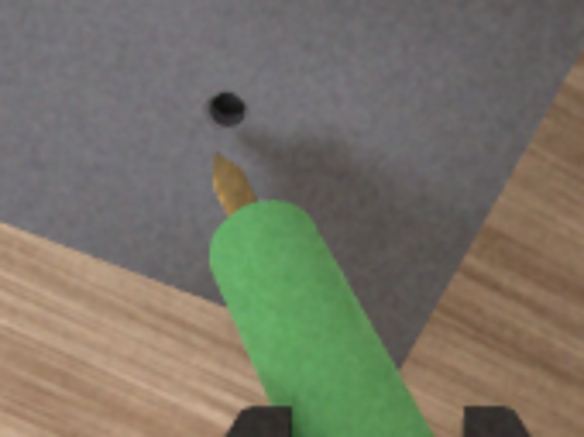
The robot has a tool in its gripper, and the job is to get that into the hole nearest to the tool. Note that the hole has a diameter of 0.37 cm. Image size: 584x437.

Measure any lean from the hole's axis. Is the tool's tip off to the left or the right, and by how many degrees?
The left, 19°
